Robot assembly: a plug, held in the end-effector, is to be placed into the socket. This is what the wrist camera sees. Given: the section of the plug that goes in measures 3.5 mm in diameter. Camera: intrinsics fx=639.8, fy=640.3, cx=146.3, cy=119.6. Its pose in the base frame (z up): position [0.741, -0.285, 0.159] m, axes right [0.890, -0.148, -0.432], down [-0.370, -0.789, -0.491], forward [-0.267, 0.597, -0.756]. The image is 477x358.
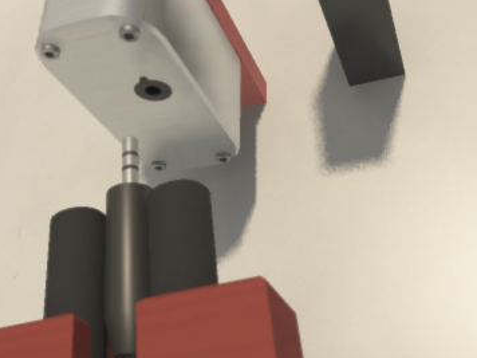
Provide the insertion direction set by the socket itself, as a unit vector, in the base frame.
[0.26, 0.96, 0.00]

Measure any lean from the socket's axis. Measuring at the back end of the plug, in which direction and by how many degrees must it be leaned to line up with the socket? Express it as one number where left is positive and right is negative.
+6°

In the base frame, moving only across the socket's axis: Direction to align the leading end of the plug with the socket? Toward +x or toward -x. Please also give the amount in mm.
+x, 4.6 mm

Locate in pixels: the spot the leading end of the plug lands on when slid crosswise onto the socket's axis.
(148, 135)

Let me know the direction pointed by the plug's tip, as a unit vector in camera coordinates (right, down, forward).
[-0.02, -0.81, 0.59]

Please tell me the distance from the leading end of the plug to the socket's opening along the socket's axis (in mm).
11.5 mm

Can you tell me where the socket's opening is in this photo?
(153, 90)

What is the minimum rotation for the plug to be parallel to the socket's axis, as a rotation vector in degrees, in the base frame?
[2, -1, -8]

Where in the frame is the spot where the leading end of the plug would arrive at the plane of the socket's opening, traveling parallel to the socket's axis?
(135, 95)

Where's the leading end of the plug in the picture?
(130, 138)

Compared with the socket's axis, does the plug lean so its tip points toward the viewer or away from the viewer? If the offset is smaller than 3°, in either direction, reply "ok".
away

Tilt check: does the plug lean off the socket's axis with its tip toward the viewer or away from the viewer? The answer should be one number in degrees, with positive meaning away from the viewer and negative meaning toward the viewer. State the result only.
6

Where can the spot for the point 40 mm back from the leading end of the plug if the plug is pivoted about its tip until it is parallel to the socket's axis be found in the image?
(107, 324)

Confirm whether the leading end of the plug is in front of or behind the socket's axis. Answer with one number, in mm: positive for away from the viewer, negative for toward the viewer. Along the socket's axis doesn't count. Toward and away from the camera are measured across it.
2.7

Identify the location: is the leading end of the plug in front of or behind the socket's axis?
behind
